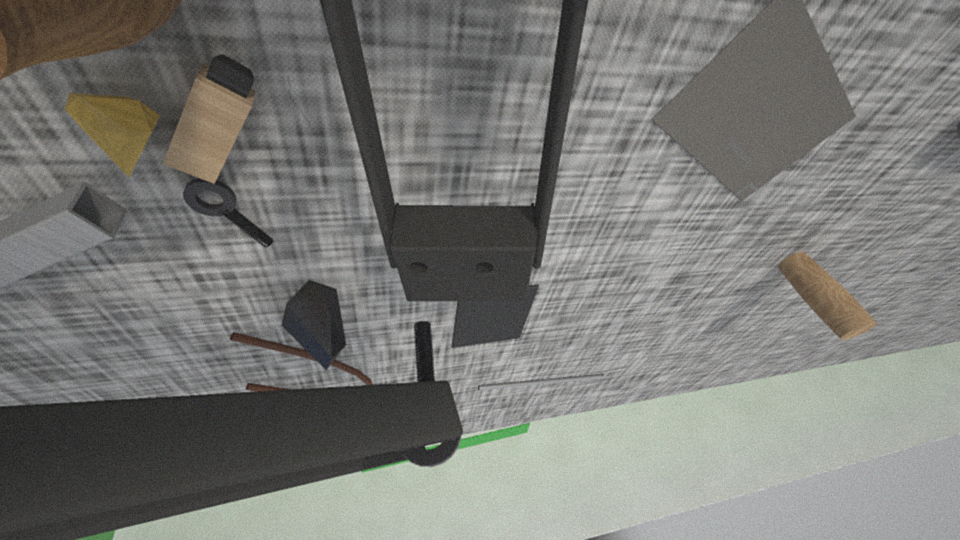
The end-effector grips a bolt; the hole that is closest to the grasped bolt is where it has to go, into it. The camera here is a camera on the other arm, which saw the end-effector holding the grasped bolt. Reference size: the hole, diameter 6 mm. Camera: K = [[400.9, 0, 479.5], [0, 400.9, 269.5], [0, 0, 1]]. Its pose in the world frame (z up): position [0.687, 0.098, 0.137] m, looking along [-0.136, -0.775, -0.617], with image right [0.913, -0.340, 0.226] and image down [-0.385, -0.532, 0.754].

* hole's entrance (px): [418, 267]
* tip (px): [422, 324]
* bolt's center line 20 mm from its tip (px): [426, 394]
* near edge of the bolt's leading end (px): [422, 320]
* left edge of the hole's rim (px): [409, 266]
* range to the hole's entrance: 12.9 cm
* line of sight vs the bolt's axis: 65 degrees
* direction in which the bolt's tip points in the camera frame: [-0.13, -0.84, 0.52]
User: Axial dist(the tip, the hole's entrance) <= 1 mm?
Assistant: no
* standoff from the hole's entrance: 20.6 mm
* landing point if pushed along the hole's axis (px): [427, 265]
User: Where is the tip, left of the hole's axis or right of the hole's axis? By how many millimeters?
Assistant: right, 2.9 mm
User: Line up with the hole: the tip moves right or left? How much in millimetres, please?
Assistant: left, 2.9 mm
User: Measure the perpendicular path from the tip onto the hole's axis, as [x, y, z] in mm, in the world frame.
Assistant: [-3.3, -0.2, -0.8]
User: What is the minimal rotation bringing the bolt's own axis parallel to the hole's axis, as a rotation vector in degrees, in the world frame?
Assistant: [-5, -7, -1]
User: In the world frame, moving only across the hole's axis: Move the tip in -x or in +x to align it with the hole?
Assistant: -x
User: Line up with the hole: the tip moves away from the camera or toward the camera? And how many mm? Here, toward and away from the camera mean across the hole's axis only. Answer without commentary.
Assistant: away, 1.8 mm
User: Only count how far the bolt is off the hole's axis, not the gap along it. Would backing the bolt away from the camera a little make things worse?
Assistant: No
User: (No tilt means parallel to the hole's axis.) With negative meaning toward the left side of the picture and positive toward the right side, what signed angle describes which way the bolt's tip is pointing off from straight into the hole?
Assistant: -8°
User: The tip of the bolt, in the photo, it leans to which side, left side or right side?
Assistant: left
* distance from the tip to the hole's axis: 3.4 mm
